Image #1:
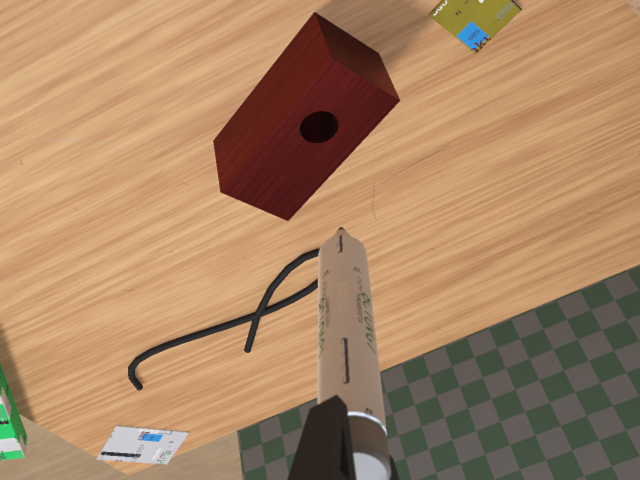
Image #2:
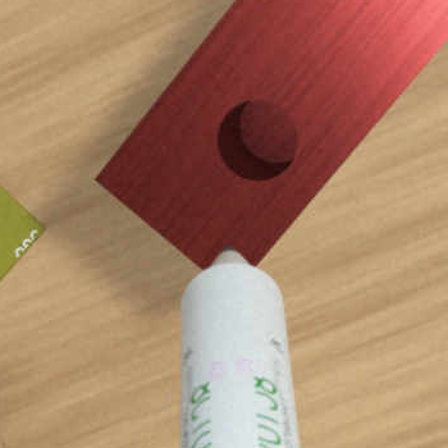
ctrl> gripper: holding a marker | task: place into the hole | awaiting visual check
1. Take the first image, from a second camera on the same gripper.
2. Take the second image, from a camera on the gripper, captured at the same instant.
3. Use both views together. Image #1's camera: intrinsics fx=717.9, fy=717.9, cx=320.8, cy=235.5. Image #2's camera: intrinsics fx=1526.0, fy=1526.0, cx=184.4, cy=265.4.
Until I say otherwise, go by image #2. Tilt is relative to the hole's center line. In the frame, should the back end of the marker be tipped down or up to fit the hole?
up

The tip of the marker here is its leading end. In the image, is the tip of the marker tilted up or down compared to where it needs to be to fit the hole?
up

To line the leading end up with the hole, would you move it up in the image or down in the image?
up

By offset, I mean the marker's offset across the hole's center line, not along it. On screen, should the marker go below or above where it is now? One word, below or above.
above

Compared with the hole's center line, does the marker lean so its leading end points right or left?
left

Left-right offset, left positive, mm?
-5.9 mm

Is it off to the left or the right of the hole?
right
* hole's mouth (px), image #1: (319, 127)
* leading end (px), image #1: (341, 228)
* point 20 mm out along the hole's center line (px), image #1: (327, 155)
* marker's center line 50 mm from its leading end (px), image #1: (345, 305)
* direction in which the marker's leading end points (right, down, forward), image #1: [0.00, -0.48, 0.88]
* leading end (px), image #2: (229, 249)
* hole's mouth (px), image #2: (257, 140)
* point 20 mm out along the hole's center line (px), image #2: (243, 151)
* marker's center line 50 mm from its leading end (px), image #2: (237, 413)
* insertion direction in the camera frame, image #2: [0.19, -0.19, 0.96]
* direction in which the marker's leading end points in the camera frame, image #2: [0.00, -0.48, 0.88]
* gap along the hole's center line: 74.3 mm
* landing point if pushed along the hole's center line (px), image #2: (283, 189)
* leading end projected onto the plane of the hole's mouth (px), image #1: (306, 109)
